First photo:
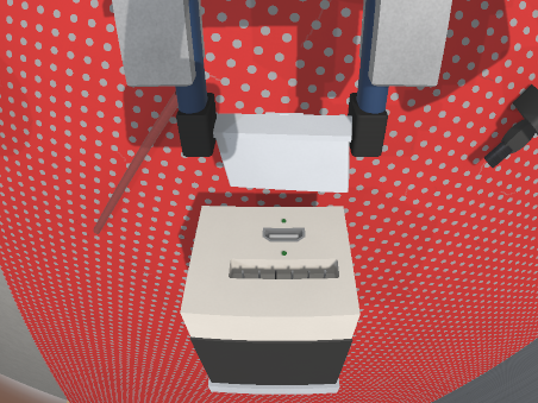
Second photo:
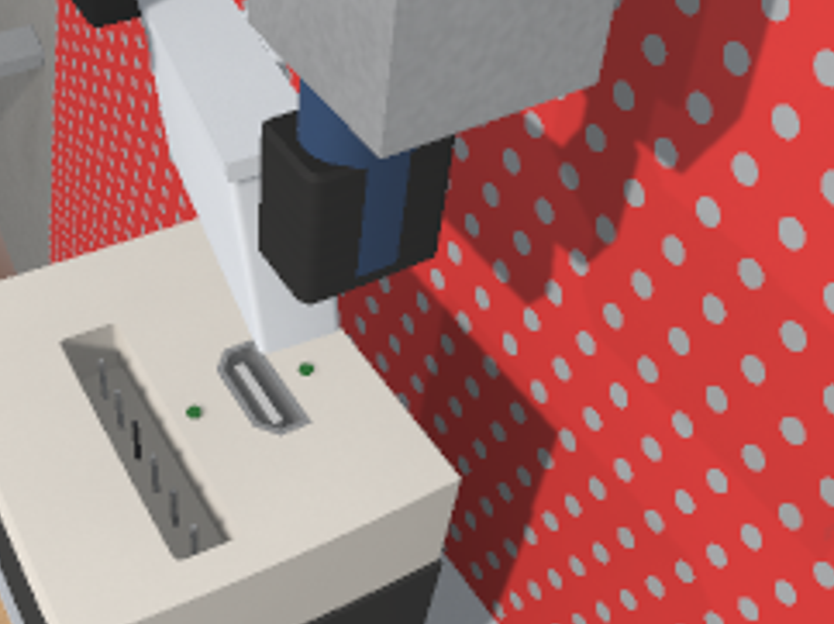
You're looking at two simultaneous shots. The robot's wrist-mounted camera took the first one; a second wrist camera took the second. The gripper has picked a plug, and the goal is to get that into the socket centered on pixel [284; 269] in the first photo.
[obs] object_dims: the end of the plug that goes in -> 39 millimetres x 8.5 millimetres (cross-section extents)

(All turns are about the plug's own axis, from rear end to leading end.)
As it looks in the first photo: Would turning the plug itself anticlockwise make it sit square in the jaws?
Yes
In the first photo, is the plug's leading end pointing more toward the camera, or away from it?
Away
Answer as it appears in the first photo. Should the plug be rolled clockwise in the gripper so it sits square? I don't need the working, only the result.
No
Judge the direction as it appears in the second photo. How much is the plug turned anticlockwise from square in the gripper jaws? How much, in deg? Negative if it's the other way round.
-10
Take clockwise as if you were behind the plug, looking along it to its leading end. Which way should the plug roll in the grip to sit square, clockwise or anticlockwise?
Anticlockwise
